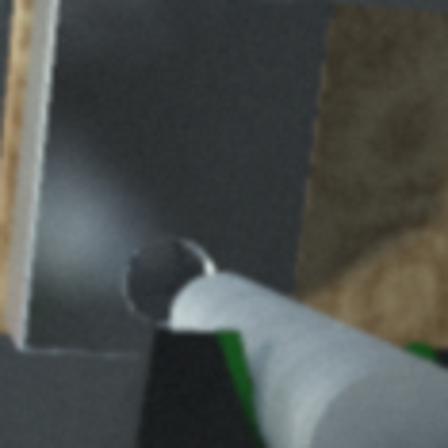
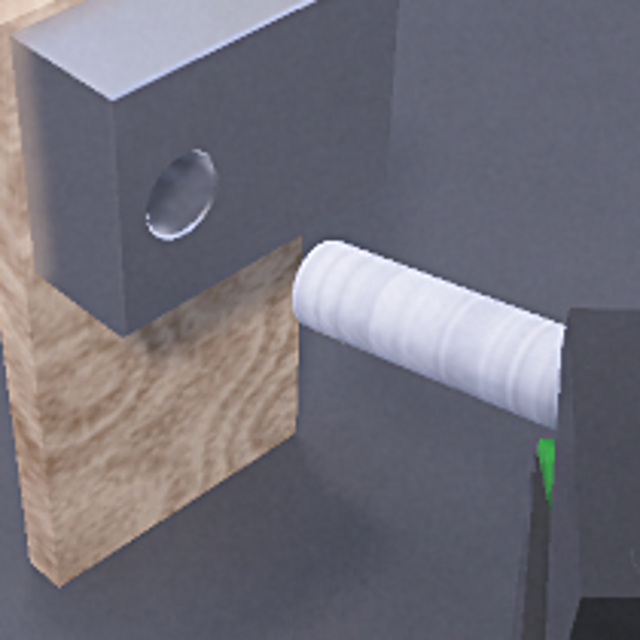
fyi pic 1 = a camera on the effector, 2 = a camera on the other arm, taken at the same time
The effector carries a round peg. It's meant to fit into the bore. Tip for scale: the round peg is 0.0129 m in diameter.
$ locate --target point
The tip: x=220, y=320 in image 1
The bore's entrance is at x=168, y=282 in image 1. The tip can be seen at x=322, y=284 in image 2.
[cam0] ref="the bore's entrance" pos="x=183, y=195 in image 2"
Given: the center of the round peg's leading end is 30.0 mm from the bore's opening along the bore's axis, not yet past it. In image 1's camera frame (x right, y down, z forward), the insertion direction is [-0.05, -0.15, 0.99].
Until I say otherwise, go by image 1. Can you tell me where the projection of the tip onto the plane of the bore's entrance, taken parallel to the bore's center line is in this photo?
x=163, y=282
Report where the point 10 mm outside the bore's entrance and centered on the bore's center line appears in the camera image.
x=185, y=293
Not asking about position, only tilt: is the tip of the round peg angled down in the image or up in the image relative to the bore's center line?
Down
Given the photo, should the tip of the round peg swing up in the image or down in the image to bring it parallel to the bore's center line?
Up
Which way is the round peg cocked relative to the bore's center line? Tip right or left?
Right
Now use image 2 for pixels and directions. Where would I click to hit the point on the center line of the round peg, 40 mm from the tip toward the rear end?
x=556, y=376
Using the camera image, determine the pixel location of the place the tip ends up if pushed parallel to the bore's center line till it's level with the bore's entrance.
x=182, y=191
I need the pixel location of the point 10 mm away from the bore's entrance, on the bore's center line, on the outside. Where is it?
x=227, y=225
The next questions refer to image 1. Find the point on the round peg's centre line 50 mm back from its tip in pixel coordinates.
x=304, y=384
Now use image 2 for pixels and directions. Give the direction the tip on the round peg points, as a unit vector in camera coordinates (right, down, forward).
[-0.73, -0.36, 0.58]
